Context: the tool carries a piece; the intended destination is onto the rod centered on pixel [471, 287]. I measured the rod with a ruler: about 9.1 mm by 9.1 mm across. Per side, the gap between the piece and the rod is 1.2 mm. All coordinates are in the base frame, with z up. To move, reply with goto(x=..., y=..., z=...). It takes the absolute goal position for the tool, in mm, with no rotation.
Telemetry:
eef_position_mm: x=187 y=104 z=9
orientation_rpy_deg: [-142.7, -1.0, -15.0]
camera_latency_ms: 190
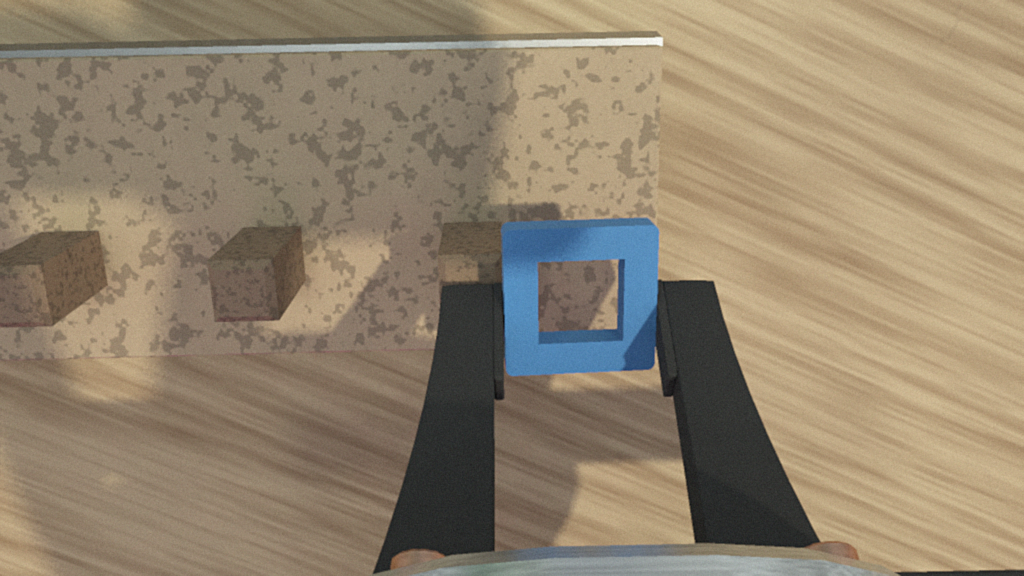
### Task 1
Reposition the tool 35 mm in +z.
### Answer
goto(x=187, y=104, z=44)
